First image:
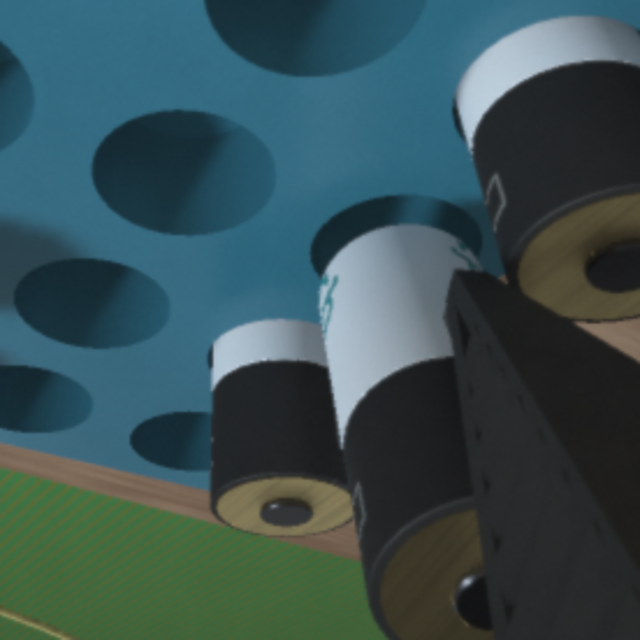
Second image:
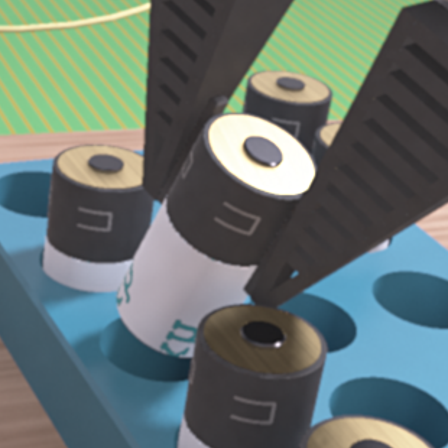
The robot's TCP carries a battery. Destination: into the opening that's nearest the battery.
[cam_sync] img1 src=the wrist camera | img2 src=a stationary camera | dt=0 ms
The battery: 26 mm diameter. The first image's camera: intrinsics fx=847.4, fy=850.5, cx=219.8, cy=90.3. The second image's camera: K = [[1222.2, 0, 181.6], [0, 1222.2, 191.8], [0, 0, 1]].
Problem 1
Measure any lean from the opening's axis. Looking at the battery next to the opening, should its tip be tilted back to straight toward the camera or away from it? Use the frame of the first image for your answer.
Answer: Its tip should be tilted back toward the camera.

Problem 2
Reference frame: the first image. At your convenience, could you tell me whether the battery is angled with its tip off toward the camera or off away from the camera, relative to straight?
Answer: Away

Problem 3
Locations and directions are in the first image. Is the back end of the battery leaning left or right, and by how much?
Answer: Right, 5°

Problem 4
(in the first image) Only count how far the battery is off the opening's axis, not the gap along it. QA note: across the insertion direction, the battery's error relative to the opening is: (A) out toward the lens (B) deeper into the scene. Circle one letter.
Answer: A

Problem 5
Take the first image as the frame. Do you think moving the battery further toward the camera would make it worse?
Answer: Yes
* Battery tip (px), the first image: (401, 294)
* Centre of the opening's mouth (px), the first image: (395, 250)
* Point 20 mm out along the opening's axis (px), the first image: (414, 360)
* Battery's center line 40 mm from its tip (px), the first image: (469, 508)
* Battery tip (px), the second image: (169, 313)
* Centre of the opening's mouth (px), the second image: (160, 345)
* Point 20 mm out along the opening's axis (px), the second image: (171, 271)
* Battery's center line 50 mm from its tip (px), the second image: (261, 153)
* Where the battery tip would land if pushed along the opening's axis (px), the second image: (164, 346)
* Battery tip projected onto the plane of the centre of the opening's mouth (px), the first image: (393, 247)
